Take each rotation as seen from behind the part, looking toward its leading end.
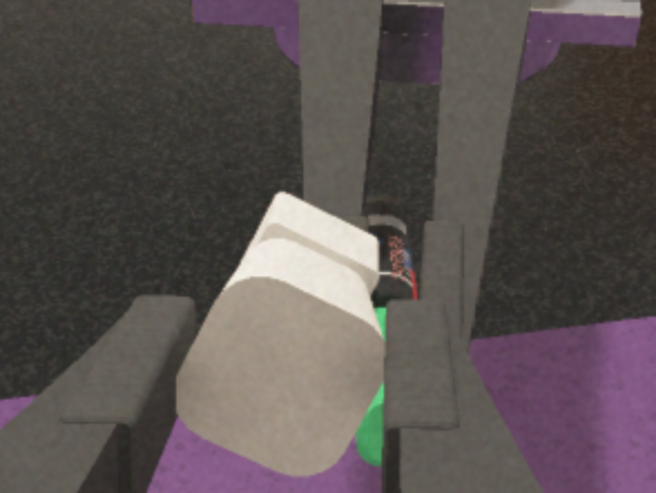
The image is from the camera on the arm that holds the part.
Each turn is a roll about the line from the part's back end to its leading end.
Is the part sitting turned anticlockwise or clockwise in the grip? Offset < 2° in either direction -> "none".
Clockwise
